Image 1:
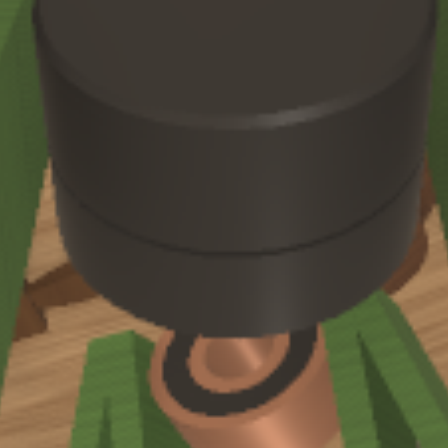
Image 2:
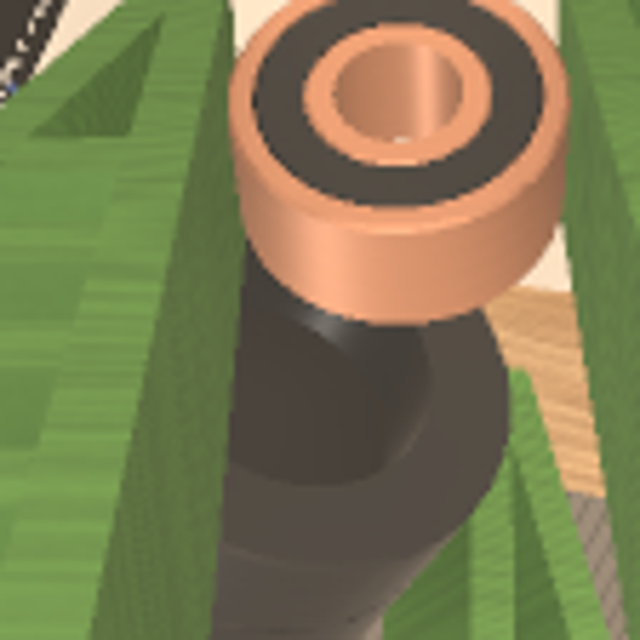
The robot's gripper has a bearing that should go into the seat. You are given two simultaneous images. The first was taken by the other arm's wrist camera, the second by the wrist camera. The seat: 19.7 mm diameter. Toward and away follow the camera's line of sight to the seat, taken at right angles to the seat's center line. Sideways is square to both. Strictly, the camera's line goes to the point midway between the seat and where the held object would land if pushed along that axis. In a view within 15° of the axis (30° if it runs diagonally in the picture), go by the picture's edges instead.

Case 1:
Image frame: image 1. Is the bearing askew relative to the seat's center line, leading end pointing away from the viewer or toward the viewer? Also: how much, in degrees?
0°

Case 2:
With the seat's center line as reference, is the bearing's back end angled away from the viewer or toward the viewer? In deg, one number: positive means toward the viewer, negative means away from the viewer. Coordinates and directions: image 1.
0

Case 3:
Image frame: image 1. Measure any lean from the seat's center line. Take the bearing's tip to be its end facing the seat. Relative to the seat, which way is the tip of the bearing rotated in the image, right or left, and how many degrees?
Left, 22 degrees

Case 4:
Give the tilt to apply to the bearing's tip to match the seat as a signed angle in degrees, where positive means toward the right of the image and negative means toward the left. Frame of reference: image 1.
+22°
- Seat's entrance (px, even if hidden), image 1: [237, 206]
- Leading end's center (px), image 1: [238, 349]
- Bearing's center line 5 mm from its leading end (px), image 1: [256, 376]
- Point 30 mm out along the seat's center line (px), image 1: [238, 403]
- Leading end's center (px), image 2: [401, 188]
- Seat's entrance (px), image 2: [295, 358]
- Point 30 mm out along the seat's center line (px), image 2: [459, 91]
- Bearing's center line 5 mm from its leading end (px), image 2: [399, 137]
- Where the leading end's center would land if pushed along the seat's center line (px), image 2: [296, 360]
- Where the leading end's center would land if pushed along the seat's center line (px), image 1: [237, 207]
